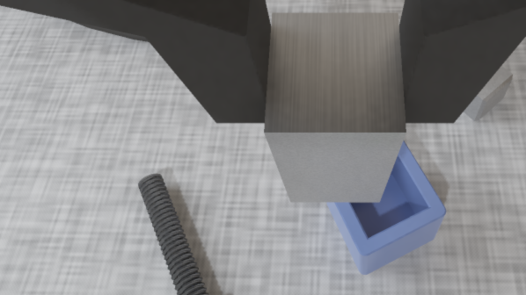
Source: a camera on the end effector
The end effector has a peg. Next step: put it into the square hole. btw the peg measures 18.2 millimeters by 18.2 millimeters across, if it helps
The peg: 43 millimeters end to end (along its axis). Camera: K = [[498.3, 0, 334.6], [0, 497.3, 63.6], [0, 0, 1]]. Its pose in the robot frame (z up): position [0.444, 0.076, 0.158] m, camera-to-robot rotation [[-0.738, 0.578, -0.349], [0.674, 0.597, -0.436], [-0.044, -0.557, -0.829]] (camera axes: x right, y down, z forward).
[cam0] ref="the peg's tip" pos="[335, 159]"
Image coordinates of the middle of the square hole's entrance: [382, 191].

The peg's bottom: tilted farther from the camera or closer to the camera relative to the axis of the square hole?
Farther

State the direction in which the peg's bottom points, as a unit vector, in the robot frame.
[-0.05, -0.12, -0.99]

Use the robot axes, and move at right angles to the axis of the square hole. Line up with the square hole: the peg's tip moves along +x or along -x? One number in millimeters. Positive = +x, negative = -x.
-11.7

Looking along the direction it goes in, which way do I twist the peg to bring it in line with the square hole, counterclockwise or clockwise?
Twist it 26° counterclockwise.

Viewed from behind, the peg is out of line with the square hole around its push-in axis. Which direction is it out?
Clockwise

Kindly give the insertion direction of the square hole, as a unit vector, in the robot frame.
[0.00, 0.00, -1.00]

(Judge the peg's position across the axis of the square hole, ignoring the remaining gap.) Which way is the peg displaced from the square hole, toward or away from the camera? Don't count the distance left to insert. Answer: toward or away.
toward

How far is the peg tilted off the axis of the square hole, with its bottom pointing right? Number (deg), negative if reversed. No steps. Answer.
-3

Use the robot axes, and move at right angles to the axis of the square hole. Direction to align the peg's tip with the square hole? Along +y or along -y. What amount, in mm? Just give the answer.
+y, 4.2 mm

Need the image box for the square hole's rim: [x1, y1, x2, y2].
[337, 150, 429, 237]

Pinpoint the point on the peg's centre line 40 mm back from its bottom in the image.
[335, 78]

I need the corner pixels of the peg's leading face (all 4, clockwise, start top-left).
[294, 119], [376, 119], [379, 202], [290, 202]

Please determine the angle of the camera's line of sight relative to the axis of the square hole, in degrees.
20°

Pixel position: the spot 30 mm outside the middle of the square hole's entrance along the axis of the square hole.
[387, 145]

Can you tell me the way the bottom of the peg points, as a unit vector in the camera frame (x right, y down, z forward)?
[0.00, 0.46, 0.89]

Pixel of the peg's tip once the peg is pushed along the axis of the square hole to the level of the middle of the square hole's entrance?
[340, 209]
